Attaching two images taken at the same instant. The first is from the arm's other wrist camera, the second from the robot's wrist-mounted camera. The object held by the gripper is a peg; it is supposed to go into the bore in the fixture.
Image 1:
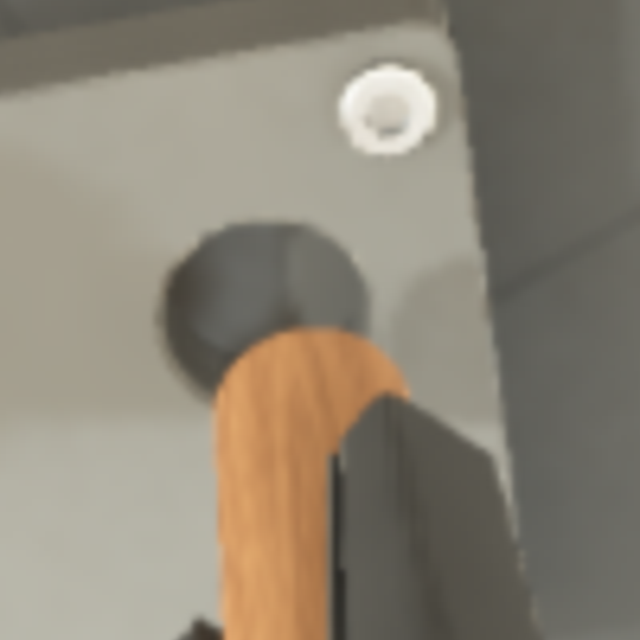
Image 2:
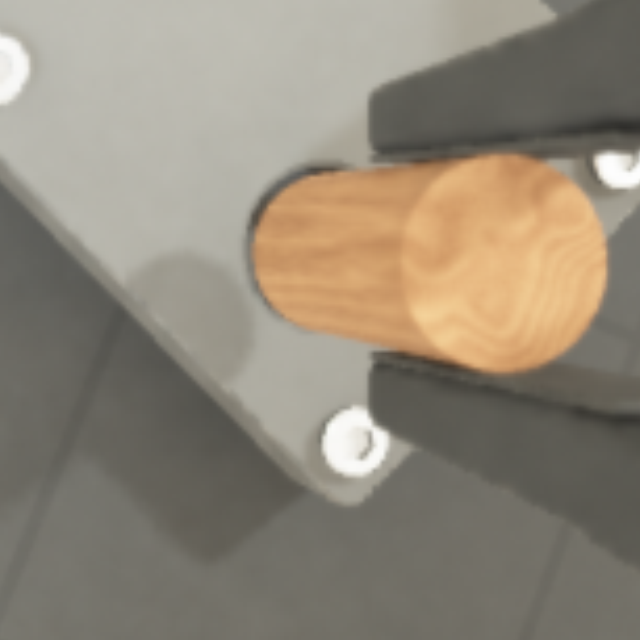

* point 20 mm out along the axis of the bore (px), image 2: (404, 253)
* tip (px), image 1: (312, 416)
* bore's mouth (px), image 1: (267, 321)
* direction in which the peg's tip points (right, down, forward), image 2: [-0.15, 0.01, 0.99]
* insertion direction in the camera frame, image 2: [-0.19, 0.00, 0.98]
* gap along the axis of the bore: 11.7 mm
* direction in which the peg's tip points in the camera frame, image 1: [-0.06, -0.60, 0.80]
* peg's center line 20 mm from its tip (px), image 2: (409, 257)
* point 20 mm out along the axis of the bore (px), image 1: (272, 451)
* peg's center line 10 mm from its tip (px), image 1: (321, 490)

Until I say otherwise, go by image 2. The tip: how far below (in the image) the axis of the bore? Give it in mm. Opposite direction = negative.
+0.4

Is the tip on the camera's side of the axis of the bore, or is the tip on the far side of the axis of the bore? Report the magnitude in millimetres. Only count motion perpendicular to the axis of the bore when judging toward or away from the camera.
3.6 mm to the camera's side

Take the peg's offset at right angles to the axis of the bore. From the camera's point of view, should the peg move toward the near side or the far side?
Toward the far side.
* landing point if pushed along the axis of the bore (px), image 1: (307, 343)
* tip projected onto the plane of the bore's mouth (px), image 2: (290, 250)

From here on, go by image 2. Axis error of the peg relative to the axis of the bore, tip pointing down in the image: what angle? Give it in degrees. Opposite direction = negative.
0
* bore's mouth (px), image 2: (325, 248)
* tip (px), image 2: (330, 253)
